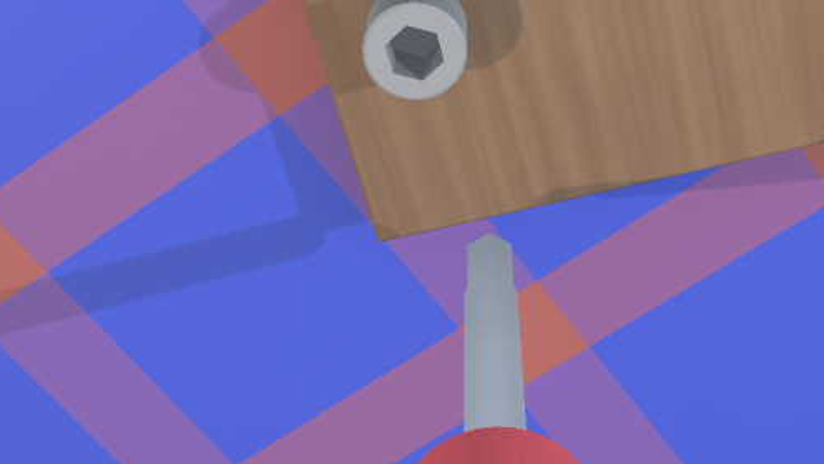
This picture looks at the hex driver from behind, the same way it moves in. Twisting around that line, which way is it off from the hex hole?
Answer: Clockwise.
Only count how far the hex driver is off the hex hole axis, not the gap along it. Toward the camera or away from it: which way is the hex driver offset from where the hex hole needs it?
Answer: Away
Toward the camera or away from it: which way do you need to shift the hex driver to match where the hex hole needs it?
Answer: Toward
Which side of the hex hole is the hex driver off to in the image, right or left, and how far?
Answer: Right, 9.2 mm
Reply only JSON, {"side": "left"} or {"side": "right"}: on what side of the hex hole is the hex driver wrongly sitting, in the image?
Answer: {"side": "right"}
